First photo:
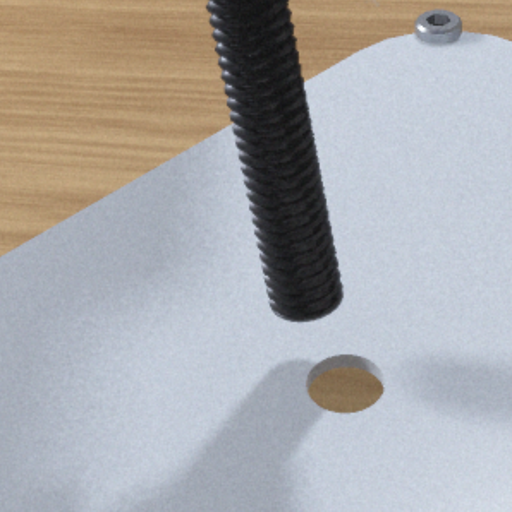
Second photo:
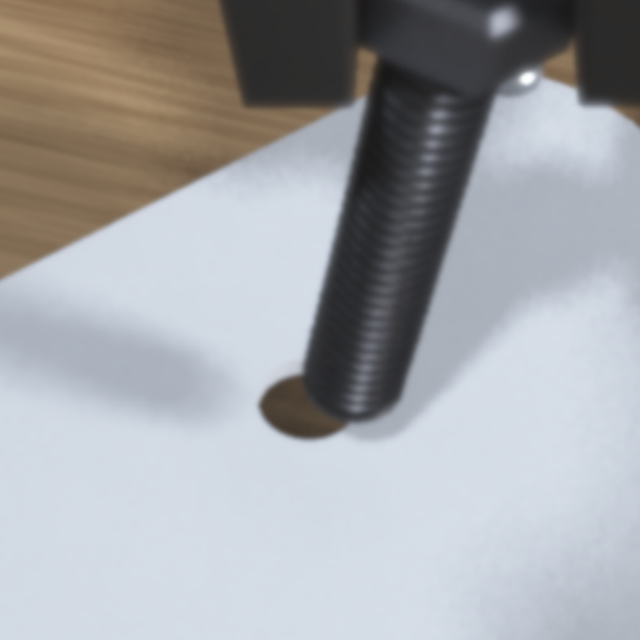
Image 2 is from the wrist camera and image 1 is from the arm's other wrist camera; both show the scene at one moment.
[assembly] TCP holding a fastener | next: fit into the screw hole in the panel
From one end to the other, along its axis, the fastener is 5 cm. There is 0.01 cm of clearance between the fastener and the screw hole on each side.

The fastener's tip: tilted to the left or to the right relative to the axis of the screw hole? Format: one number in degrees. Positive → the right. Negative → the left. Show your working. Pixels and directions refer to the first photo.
Tip at [307, 301]
30 mm back along its center line: [255, 41]
If it were straight, that would be at [287, 58]
The difference has a component of 31.8 px to the left
At about 10.63 px/mm, that's 31.8 / 10.63 = 3.0 mm
Its top leans asin(3.0 / 30) = 6° that way, so its tip points to the right
So: +6
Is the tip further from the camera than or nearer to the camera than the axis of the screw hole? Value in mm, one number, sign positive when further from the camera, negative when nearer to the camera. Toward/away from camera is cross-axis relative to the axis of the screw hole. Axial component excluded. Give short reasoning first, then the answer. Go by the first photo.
The first photo: tip at [307, 301], screw hole at [345, 383]
The second photo: tip at [352, 380], screw hole at [308, 398]
Let g be the gap along the axis, d the offset away from the first photo's camera, and s the offset to the right in the first photo
s ≈ -3.3 mm
In the first photo it looks 8.4 mm out along the axis: 0.69 g + 0.72 d + 0.01 s = 8.4
In the second photo it looks 1.5 mm out along the axis: 0.62 g - 0.79 d + 0.02 s = 1.5
Solving: g = 7.9 mm, d = 4.2 mm
So: +4.2
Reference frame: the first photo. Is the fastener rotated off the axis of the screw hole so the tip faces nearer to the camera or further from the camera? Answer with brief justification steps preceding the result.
Tip at [307, 301]
30 mm back along its center line: [255, 41]
If it were straight, that would be at [287, 58]
The difference has a component of 22.6 px further from the camera
At about 5.63 px/mm, that's 22.6 / 5.63 = 4.0 mm
Its top leans asin(4.0 / 30) = 8° that way, so its tip points nearer to the camera
So: Nearer
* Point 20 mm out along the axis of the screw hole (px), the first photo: [335, 233]
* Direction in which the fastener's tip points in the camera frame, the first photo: [0.18, 0.91, 0.37]
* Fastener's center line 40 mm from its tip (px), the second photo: [445, 45]
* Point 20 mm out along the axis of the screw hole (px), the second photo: [318, 228]
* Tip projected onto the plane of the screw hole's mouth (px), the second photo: [347, 443]
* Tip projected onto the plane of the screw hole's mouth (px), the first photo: [311, 356]
